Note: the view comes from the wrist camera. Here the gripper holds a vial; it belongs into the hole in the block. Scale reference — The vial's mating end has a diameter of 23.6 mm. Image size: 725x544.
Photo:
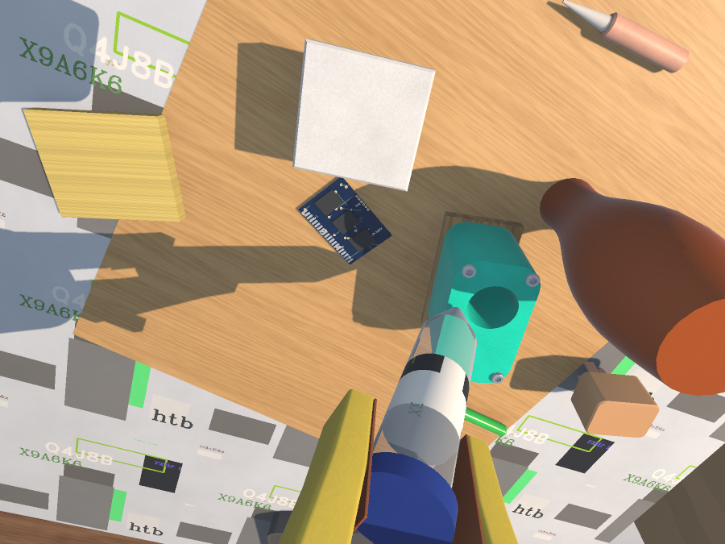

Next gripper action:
Tilt the vial's tail end 14° to the right and 9° further from the camera, pivoting on its tip. Shift the vial 16.9 mm to the right and 5.3 mm further from the camera. Then guide it straight in.

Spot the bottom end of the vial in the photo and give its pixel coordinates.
[455, 312]

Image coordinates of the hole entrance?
[492, 308]

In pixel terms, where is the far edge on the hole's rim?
[497, 327]

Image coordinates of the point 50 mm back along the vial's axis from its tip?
[433, 389]

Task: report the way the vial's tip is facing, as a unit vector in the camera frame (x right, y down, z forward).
[0.27, -0.34, 0.90]

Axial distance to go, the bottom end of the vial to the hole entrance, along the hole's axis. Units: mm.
3.4 mm

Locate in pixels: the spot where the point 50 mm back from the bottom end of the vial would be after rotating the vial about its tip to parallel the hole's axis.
[474, 402]

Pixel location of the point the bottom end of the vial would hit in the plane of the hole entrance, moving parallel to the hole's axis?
[454, 308]
